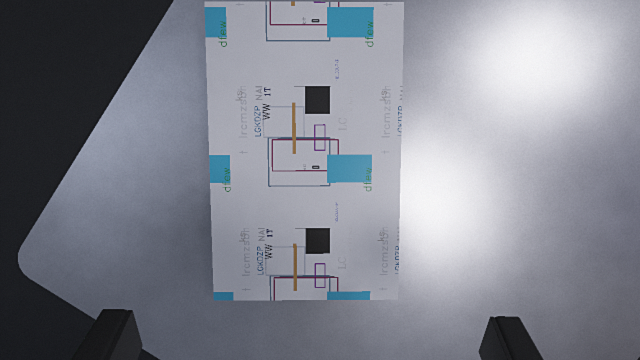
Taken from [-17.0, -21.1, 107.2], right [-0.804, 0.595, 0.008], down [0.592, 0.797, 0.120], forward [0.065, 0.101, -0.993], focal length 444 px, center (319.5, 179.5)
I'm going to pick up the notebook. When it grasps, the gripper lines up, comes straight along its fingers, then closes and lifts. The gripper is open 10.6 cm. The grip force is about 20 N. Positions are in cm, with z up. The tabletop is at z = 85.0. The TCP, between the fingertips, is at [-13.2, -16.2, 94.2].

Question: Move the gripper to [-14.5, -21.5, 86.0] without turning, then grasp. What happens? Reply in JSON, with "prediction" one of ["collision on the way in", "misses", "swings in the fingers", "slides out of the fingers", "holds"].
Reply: {"prediction": "collision on the way in"}

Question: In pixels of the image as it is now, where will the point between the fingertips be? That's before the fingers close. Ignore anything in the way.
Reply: [268, 150]
